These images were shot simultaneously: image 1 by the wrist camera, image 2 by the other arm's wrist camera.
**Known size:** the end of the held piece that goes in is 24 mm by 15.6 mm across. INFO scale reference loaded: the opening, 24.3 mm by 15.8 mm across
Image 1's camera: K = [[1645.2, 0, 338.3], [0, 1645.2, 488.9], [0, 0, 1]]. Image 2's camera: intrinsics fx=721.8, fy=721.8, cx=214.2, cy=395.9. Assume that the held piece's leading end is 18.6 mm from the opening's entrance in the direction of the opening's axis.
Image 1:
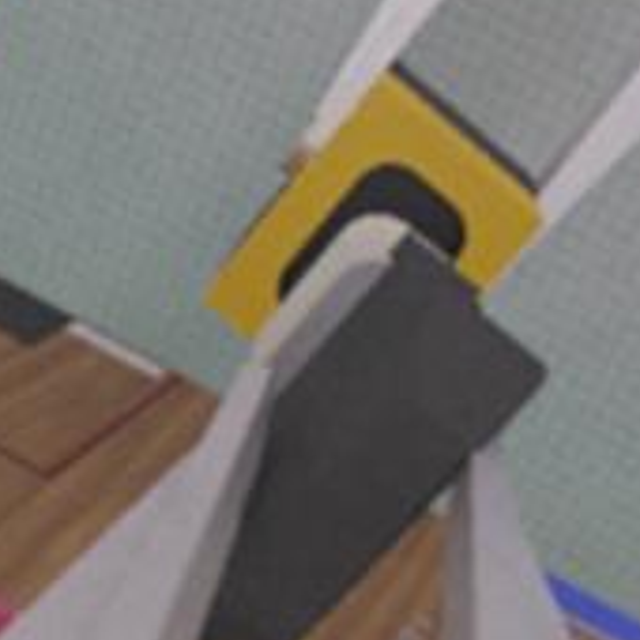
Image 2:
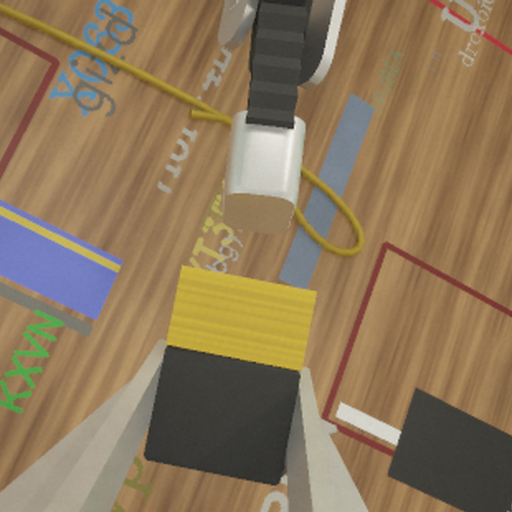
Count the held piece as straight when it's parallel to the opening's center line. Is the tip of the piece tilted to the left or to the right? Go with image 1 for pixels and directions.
The tip is tilted to the left.

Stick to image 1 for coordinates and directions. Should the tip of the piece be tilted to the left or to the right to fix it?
The tip should be tilted to the right.

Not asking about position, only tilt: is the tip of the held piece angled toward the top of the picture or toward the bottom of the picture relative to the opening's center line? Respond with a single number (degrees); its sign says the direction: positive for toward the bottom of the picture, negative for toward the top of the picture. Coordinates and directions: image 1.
-4.8

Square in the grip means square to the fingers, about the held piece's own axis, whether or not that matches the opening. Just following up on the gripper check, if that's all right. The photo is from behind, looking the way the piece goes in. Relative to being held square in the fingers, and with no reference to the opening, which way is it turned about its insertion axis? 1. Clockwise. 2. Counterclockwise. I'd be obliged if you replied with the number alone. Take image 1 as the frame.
1

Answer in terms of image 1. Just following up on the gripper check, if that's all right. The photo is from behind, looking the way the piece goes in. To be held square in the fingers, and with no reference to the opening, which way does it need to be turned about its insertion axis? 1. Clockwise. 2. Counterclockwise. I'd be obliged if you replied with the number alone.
2

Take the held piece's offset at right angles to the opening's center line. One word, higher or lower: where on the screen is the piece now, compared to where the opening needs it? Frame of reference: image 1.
lower
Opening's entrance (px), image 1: (371,263)
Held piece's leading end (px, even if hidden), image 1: (357,318)
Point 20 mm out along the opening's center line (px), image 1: (362,301)
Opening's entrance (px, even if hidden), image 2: (245,296)
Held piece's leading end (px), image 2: (257,214)
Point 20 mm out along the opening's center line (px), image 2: (263,206)
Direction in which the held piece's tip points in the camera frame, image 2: [-0.12, 0.99, -0.10]
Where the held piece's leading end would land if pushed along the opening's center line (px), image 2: (240,297)
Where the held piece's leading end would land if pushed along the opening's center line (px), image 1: (365,281)
